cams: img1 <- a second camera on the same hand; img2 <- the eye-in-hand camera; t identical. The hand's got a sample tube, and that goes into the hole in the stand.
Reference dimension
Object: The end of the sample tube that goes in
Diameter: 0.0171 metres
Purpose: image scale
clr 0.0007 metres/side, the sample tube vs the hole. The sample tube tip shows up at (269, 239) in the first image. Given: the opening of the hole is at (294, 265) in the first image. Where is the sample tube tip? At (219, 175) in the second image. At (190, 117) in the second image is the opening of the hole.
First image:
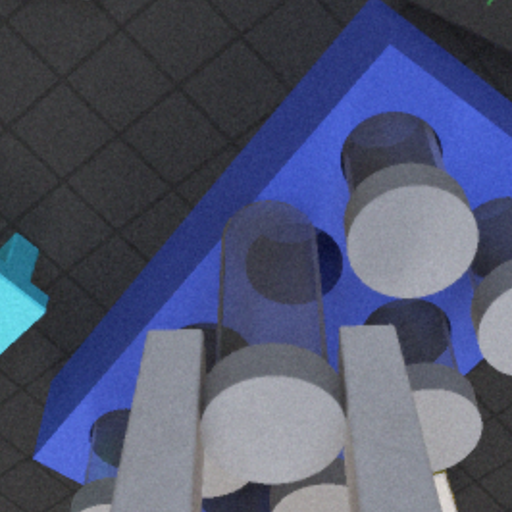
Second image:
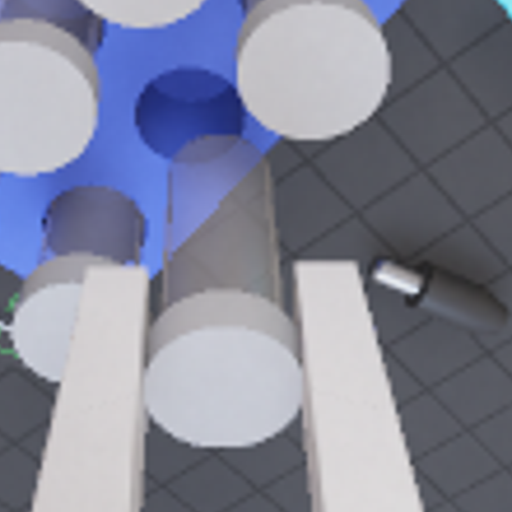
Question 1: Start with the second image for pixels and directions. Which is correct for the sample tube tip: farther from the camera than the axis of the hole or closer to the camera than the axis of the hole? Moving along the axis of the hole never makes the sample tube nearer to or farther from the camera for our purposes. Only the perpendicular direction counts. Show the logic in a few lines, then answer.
The second image: leading end at (219, 175), hole at (190, 117)
The first image: leading end at (269, 239), hole at (294, 265)
Let g be the gap along the axis, d the offset away from the second image's camera, and s the offset to the right in the second image
s ≈ 4.8 mm
In the second image it looks 9.6 mm out along the axis: 0.49 g + 0.87 d - 0.02 s = 9.6
In the first image it looks -4.9 mm out along the axis: 0.55 g - 0.83 d - 0.06 s = -4.9
Solving: g = 4.6 mm, d = 8.6 mm
Final answer: farther

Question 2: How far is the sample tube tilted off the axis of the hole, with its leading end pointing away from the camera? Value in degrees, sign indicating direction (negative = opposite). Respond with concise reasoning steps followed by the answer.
Leading end at (219, 175)
50 mm back along its center line: (223, 383)
If it were straight, that would be at (223, 383)
The difference has a component of 0.0 px closer to the camera
At about 5.88 px/mm, that's 0.0 / 5.88 = 0.0 mm
Its rear end leans asin(0.0 / 50) = 0° that way
Final answer: 0

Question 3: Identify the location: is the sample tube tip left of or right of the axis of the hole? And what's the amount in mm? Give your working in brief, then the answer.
Leading end at (219, 175), hole at (190, 117)
Gap along the axis ≈ 4.6 mm
Pushed straight in, it lands at (218, 161)
Its miss has a component of 28.7 px right
Scale that way ≈ 5.93 px/mm
Offset = 28.7 / 5.93 = 4.8 mm
Final answer: 4.8 mm right

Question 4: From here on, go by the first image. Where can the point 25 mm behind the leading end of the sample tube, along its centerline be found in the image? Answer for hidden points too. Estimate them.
(270, 321)

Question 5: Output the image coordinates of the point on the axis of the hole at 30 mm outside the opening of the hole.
(299, 364)

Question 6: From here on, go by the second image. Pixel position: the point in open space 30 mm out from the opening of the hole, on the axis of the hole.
(187, 219)

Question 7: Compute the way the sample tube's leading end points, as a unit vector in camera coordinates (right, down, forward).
[-0.02, -0.50, 0.86]

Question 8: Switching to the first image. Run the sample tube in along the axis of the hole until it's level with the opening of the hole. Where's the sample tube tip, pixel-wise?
(268, 225)

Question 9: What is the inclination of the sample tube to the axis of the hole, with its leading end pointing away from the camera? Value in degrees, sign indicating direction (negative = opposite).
0

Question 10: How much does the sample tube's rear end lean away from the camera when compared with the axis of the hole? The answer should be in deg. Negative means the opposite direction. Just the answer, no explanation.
0
